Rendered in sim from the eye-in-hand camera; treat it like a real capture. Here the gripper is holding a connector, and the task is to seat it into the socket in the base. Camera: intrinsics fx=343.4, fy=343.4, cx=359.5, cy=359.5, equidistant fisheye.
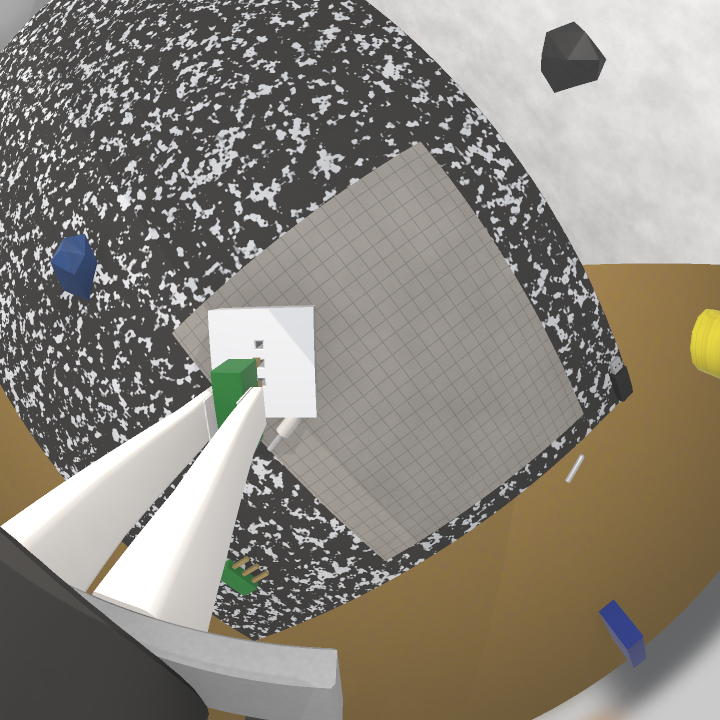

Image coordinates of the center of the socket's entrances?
(260, 364)
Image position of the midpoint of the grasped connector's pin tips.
(258, 384)
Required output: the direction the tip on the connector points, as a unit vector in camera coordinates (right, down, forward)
[0.00, -0.25, 0.97]
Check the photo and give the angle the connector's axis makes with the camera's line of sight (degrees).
25 degrees
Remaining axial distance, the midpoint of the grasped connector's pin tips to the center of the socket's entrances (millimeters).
43.0 mm
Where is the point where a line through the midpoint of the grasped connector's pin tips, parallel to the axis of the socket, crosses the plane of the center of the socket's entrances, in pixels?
(273, 365)
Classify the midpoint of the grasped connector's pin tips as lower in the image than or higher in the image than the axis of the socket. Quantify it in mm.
Lower, 0.9 mm
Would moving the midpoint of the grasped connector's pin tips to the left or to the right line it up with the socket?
Left
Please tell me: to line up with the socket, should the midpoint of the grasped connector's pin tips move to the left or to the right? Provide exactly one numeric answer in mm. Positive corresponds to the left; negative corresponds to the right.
8.4
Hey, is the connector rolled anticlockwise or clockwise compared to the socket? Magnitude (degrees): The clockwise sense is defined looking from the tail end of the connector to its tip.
0 degrees
